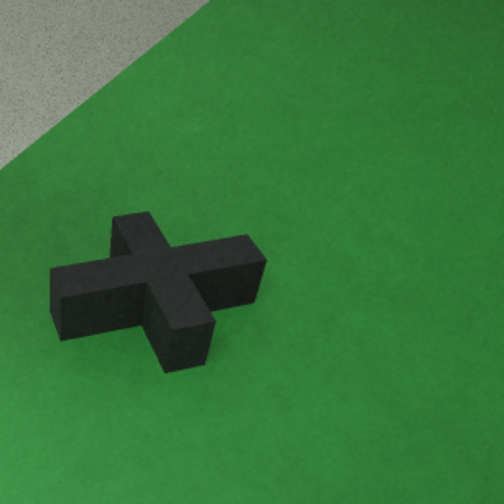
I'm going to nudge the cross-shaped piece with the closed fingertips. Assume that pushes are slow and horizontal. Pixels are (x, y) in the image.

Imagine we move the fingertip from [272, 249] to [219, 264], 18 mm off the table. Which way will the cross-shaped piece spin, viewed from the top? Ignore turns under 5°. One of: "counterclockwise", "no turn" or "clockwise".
no turn
